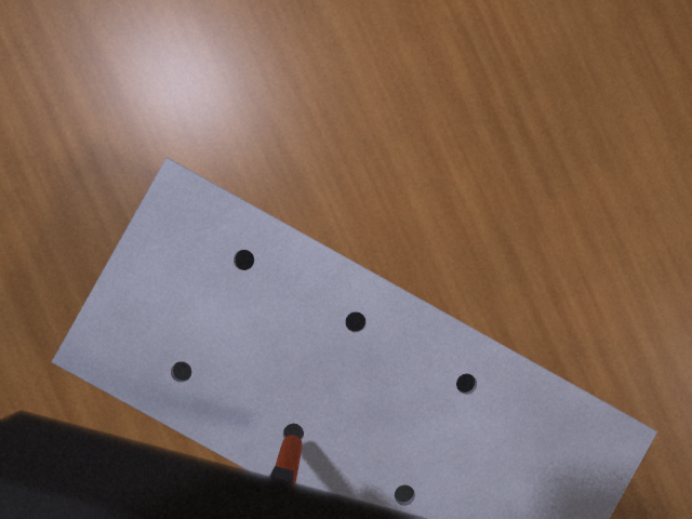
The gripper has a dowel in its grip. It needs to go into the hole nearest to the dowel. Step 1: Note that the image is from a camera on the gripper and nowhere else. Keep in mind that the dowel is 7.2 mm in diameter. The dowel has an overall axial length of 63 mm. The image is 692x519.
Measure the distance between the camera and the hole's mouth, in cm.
20.6 cm

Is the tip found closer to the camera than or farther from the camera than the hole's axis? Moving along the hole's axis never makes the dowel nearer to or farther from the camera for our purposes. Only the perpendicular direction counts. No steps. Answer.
closer

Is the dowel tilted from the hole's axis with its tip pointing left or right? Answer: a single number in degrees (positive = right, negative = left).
0

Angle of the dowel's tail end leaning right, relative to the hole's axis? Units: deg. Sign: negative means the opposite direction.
0

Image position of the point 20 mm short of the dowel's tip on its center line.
[287, 465]

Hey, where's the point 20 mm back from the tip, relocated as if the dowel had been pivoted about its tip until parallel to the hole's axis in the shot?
[286, 467]

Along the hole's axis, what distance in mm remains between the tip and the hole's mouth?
13 mm

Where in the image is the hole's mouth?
[293, 433]

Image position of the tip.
[292, 444]

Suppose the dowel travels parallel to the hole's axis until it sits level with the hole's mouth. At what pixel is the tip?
[295, 431]

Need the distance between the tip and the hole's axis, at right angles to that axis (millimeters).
1 mm
